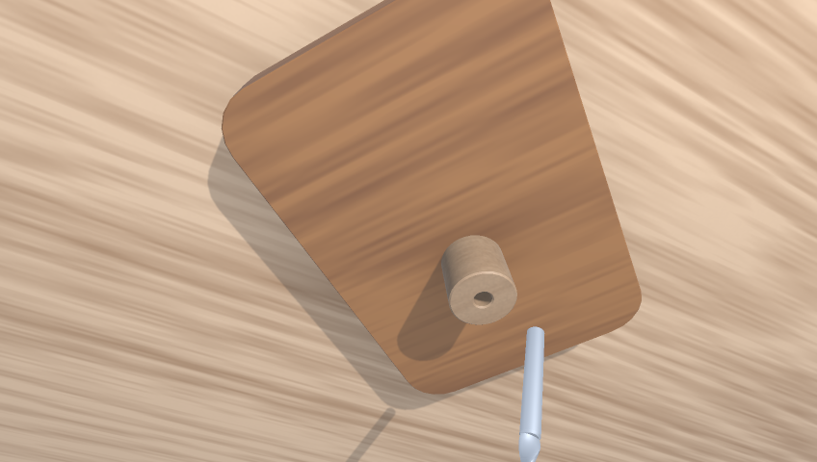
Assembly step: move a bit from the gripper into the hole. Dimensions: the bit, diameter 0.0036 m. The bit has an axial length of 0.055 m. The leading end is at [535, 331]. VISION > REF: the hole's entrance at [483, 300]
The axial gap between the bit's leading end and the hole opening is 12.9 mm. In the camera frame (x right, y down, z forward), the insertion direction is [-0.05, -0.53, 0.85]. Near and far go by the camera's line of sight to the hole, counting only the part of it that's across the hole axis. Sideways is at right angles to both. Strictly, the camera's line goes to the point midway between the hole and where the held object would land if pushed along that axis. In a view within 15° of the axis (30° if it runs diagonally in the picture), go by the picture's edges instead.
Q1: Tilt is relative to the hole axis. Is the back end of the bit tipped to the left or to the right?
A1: left
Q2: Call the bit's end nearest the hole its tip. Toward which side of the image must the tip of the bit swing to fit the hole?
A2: Left
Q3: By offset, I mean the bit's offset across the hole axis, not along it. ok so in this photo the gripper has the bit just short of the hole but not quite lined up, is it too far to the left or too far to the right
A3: too far to the right
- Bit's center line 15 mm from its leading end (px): [532, 389]
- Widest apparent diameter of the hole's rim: 19 px
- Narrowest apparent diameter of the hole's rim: 14 px
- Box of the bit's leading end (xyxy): [527, 325, 544, 337]
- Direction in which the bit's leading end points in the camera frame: [0.25, -0.57, 0.78]
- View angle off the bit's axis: 46 degrees
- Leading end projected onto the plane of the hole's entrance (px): [520, 293]
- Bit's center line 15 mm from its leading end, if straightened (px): [558, 388]
